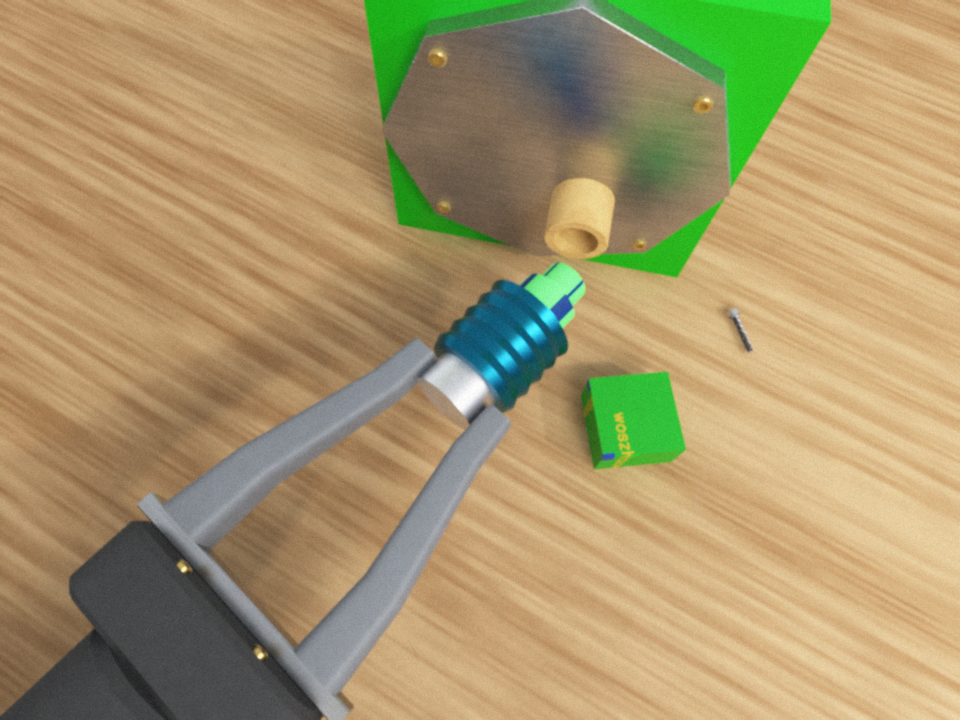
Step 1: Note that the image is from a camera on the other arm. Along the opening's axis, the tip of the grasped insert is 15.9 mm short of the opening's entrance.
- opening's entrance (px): [575, 241]
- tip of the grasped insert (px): [568, 278]
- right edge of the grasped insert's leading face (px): [585, 290]
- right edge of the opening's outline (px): [598, 245]
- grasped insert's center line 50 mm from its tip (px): [481, 366]
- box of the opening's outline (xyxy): [553, 228, 598, 254]
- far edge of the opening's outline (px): [573, 253]
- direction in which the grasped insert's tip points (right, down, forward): [0.68, -0.67, 0.31]
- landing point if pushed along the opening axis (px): [574, 244]
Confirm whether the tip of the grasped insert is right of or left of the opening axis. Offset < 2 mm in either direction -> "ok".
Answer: ok
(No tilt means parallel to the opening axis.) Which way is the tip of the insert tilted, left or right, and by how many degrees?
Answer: Right, 31 degrees
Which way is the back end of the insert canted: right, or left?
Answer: It's canted left.
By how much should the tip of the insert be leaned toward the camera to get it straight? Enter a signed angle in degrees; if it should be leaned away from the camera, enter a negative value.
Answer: 2°
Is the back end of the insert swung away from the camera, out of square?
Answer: No
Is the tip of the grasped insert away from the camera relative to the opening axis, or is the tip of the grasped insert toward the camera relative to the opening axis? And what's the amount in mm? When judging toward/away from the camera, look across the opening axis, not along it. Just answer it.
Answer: away, 2.2 mm
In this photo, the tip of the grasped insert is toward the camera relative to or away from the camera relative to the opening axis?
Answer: away
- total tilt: 31°
